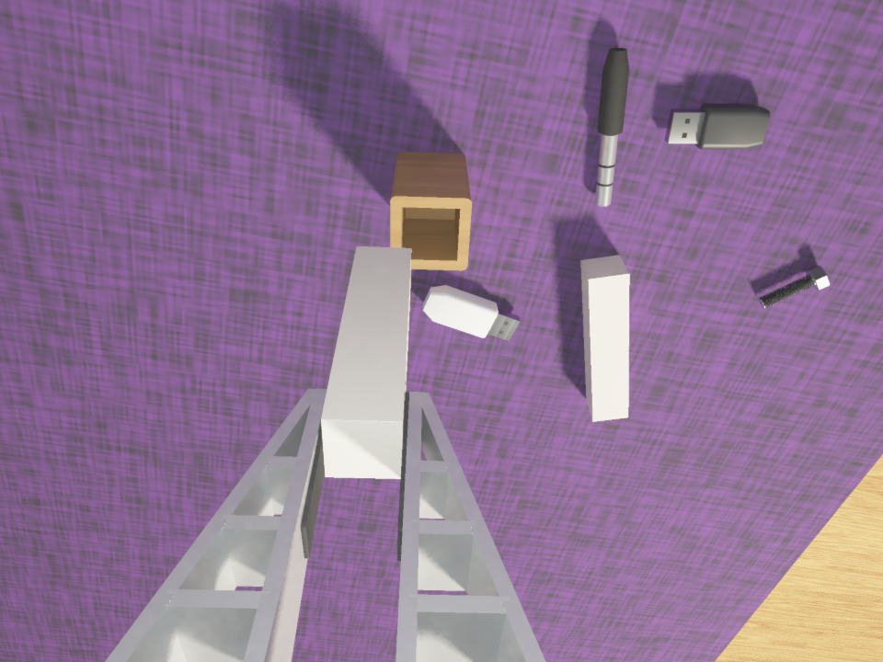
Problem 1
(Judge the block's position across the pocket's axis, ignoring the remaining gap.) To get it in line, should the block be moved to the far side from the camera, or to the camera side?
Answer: To the camera side, 1.4 mm.
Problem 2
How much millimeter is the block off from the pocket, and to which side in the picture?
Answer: 14.3 mm to the left
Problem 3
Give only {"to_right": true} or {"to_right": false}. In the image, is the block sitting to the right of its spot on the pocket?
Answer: {"to_right": false}
